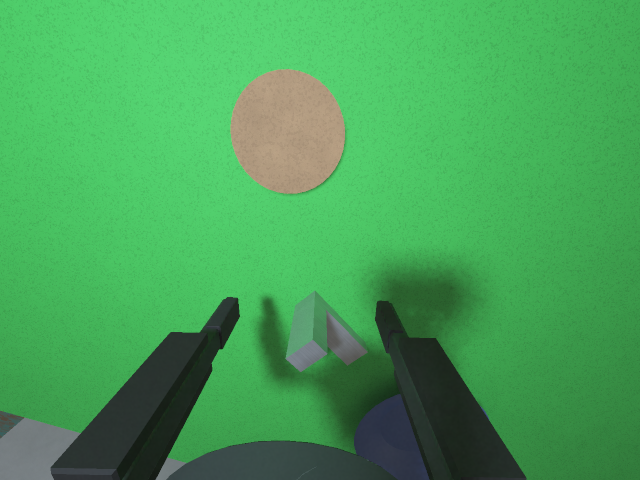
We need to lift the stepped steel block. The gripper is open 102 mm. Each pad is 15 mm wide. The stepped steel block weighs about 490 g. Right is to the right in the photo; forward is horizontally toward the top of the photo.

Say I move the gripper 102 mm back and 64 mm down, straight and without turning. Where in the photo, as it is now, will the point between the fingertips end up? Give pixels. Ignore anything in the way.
[311, 353]

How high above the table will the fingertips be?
2 mm

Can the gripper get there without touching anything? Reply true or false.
false
